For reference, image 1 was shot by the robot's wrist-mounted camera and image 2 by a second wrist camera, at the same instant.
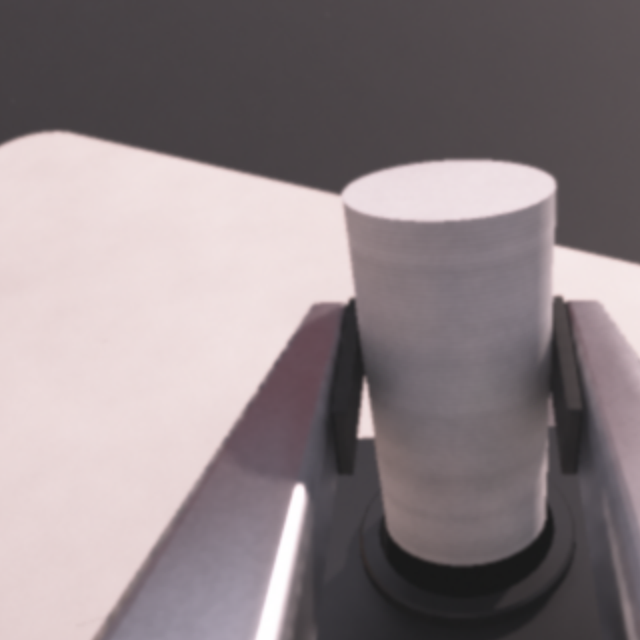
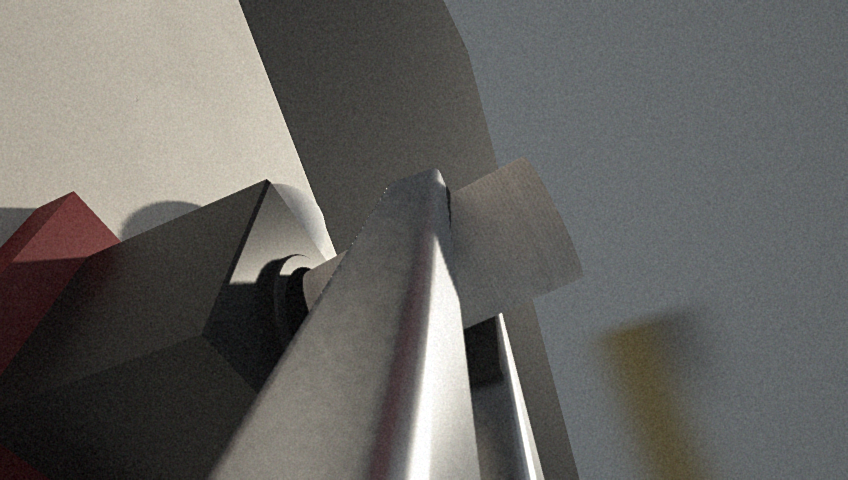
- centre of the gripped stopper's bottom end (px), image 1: (465, 514)
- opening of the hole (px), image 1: (466, 526)
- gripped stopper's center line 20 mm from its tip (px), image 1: (457, 371)
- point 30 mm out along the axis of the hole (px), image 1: (450, 334)
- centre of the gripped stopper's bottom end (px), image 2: (331, 322)
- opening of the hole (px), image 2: (321, 326)
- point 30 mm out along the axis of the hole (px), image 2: (479, 270)
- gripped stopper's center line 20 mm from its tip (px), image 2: (434, 273)
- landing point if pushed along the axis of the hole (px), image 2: (321, 326)
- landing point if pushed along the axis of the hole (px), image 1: (466, 526)
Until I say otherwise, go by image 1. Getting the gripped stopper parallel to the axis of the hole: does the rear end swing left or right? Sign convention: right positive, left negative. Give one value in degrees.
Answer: -1
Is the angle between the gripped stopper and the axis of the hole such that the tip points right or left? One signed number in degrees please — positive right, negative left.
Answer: -1
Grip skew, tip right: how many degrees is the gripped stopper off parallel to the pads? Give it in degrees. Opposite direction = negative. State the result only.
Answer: 2
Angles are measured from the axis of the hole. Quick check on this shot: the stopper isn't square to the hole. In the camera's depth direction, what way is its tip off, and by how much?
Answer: Toward the camera, 11°
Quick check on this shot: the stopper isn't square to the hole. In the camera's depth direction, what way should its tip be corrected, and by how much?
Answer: Away from the camera, 11°
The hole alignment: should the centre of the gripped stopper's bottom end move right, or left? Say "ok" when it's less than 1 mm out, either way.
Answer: ok
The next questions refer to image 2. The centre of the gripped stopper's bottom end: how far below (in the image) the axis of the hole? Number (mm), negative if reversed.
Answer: 0.0
